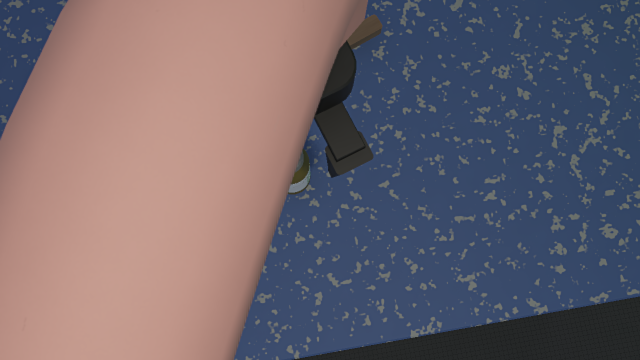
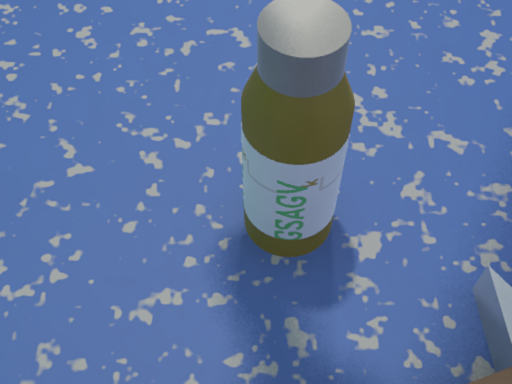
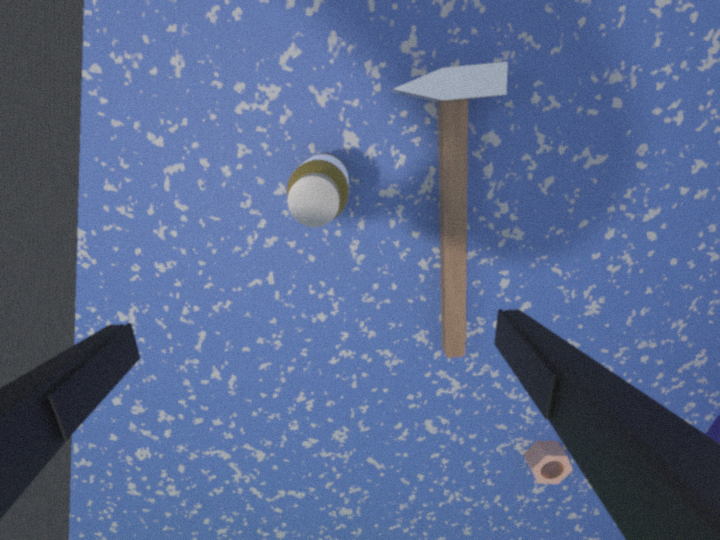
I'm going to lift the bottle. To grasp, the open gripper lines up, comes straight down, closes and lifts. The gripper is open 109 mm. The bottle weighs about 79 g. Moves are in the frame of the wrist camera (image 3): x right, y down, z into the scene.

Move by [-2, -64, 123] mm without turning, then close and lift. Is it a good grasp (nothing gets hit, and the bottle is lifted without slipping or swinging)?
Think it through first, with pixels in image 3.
Open fingertips: [248, 200] and [423, 195]
Their height above the table: 78 mm
Way in: clear.
The fingers overlap it by 31 mm from their tips.
Width at the pads: 37 mm
Once gripped, the pads press on it about 5° from head-on.
Weight: about 79 g
Center of mass: [320, 186], 3 mm horizontally from the middle of where it's gripped
The pads can hold that.
Answer: Yes
